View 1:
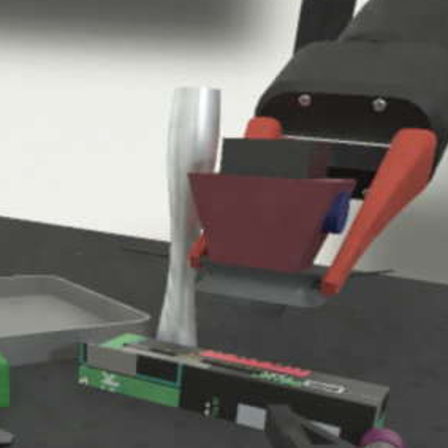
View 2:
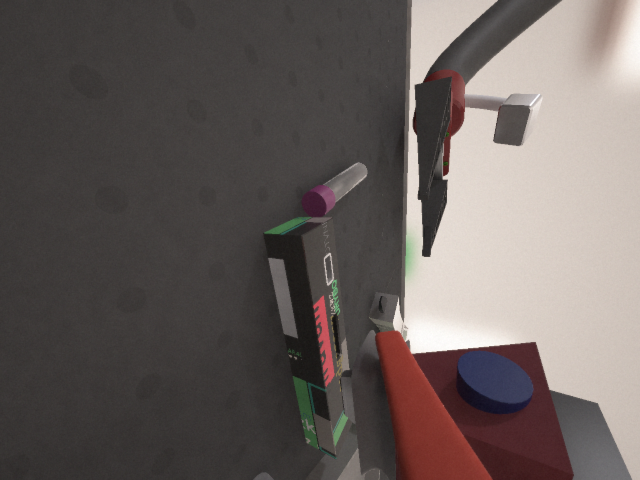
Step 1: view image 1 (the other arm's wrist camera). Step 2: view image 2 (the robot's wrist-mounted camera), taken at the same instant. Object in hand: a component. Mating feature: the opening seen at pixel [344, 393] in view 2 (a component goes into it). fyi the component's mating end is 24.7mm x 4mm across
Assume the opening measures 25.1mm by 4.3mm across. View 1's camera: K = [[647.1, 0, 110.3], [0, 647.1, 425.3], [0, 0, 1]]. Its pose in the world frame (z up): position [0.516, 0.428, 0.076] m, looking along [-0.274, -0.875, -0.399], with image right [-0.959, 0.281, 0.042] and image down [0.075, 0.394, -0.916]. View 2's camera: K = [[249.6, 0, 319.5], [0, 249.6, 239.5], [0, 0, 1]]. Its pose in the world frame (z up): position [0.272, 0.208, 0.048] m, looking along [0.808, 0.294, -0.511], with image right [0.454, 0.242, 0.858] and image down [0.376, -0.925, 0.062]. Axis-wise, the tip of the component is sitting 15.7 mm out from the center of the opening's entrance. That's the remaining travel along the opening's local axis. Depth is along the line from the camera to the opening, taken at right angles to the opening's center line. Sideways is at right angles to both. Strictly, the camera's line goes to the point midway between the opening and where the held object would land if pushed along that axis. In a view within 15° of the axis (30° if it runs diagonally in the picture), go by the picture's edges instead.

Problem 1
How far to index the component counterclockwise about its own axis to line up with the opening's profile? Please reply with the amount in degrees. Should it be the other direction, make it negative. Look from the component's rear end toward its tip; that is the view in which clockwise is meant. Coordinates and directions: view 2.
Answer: 0
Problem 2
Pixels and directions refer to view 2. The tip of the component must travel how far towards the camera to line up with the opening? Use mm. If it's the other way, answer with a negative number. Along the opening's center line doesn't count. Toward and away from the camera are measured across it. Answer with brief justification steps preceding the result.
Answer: View 2: tip at (344, 393), opening at (344, 393)
View 1: tip at (254, 316), opening at (149, 349)
Let g be the gap along the axis, d the offset away from view 2's camera, and s the offset downward in view 2
s ≈ 0.0 mm
In view 2 it looks 0.2 mm out along the axis: 0.94 g + 0.33 d = 0.2
In view 1 it looks 43.9 mm across the axis (right is positive): -0.99 d - 0.13 s = 43.9
Solving: g = 15.8 mm, d = -44.3 mm
Answer: -44.3
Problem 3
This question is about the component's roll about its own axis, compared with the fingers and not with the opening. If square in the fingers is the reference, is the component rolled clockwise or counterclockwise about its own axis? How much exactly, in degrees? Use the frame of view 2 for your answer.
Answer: 0°
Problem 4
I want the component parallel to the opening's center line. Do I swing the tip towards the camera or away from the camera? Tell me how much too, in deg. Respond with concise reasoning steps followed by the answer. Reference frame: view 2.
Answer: Tip at (344, 393)
50 mm back along its center line: (503, 459)
If it were straight, that would be at (503, 459)
The difference has a component of 0.1 px away from the camera
At about 0.54 px/mm, that's 0.1 / 0.54 = 0.2 mm
Its rear end leans asin(0.2 / 50) = 0° that way
Answer: 0°
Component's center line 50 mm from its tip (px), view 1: (270, 193)
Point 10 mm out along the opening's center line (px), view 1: (151, 326)
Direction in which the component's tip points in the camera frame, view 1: [-0.04, 0.92, 0.40]
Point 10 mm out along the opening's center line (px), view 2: (361, 400)
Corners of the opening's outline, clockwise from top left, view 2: (343, 372), (347, 406), (344, 412), (340, 378)
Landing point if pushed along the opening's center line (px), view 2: (310, 379)
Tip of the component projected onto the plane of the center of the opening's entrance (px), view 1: (249, 351)
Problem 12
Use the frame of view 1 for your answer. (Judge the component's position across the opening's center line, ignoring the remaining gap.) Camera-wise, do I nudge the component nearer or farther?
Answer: nearer
